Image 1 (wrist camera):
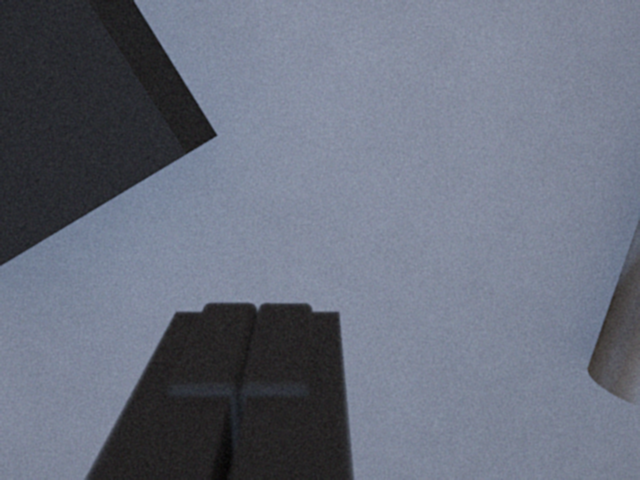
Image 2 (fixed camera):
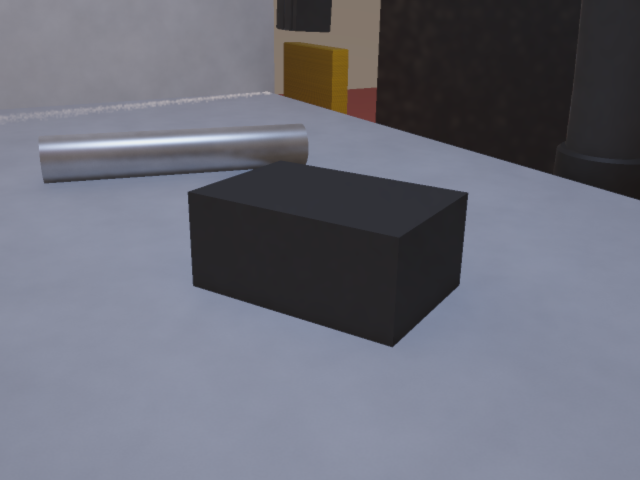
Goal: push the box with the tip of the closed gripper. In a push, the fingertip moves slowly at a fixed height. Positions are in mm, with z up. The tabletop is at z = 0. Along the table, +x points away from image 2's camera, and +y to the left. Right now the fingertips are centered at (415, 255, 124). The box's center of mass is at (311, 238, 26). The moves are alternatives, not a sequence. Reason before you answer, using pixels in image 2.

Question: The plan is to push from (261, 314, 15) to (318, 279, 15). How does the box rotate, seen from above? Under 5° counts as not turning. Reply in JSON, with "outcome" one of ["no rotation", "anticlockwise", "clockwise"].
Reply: Center of mass: (328, 240)
Path: (162, 298) to (252, 253)
Looking along the push, its line passes 37 mm left of the center of mass.
Pushing on the left turns it clockwise.
Answer: {"outcome": "clockwise"}

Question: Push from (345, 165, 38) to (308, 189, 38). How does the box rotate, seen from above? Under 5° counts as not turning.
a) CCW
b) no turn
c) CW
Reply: Center of mass: (328, 240)
Path: (458, 201) to (426, 221)
Looking along the push, its line passes 44 mm left of the center of mass.
Pushing on the left turns it clockwise.
Answer: c

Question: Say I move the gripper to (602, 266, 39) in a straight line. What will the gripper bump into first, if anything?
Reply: Path of the gripper's tip: (302, 30) to (294, 115)
Height above the table: 124 mm to 39 mm
Nothing is in the way.
Answer: Nothing

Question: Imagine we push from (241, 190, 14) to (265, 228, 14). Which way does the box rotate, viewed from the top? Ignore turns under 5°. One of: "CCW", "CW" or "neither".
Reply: Center of mass: (328, 240)
Path: (442, 325) to (351, 300)
Looking along the push, its line passes 34 mm left of the center of mass.
Pushing on the left turns it clockwise.
Answer: CW

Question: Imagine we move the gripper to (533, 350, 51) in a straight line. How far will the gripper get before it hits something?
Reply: Path of the gripper's tip: (302, 30) to (189, 113)
Height above the table: 124 mm to 51 mm
Nothing is in the way.
Answer: All the way

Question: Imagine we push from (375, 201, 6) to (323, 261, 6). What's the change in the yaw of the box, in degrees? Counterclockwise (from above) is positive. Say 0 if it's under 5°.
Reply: Center of mass: (328, 240)
Path: (387, 234) to (286, 265)
Looking along the push, its line passes 24 mm right of the center of mass.
Pushing on the right turns it counterclockwise.
Answer: 33

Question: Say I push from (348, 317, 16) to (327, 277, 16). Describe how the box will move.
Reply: Center of mass: (328, 240)
Path: (189, 232) to (257, 246)
Looking along the push, its line passes 4 mm right of the center of mass.
That leaves almost no lever to turn it.
Answer: It slides along with almost no turn.
